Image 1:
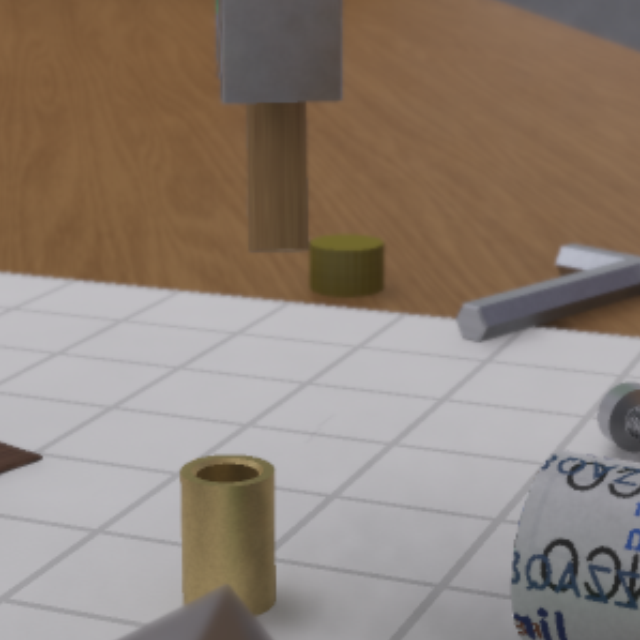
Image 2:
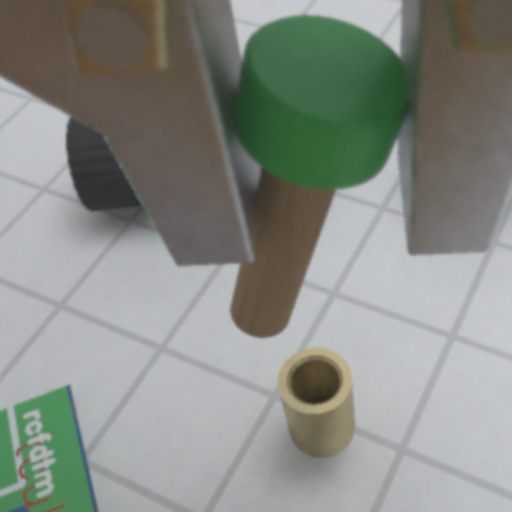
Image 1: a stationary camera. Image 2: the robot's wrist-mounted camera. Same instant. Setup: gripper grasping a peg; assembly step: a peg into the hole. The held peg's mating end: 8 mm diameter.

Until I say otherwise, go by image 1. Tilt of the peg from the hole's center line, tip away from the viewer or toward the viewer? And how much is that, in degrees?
Toward, 17 deg
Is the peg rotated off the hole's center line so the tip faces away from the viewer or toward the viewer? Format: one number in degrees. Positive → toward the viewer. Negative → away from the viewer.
17
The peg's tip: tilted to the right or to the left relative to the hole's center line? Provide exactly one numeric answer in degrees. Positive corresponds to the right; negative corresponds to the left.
0
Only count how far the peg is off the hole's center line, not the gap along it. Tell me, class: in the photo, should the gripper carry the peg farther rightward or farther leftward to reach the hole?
It should carry it farther leftward.
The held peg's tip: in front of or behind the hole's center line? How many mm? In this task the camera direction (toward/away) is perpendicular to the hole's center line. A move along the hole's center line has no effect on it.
In front, 4.5 mm
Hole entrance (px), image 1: (227, 470)
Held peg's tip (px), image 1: (278, 250)
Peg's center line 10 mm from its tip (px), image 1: (277, 175)
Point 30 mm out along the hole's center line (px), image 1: (224, 258)
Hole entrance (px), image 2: (314, 379)
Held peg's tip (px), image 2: (260, 311)
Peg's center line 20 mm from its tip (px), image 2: (289, 212)
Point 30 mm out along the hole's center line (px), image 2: (298, 276)
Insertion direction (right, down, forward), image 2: [0.06, 0.58, 0.81]
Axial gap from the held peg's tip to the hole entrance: 32.0 mm
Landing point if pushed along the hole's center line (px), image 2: (286, 417)
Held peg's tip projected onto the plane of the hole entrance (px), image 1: (280, 480)
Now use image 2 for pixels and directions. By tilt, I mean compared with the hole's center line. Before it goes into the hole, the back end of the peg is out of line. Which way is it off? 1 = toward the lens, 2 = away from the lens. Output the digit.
1
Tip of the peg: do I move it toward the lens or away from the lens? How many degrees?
Toward the lens, 4°
